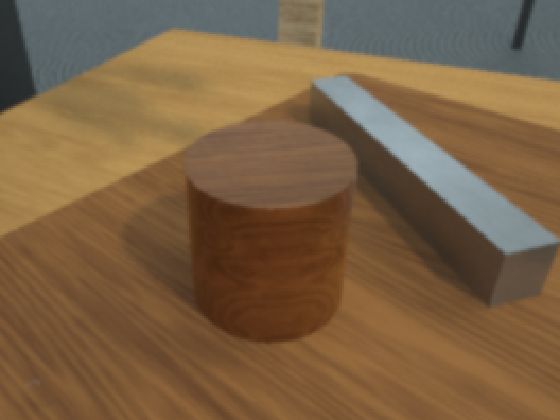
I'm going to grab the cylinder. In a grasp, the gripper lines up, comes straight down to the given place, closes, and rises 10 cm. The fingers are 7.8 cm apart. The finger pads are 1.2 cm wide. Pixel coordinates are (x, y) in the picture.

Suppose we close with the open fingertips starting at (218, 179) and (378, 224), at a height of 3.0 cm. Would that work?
No
